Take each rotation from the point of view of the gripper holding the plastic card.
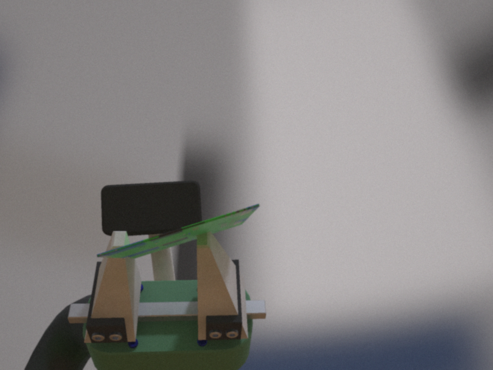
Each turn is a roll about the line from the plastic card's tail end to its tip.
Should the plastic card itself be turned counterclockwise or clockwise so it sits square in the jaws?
Counterclockwise
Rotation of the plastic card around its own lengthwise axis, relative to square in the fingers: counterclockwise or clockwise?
Clockwise
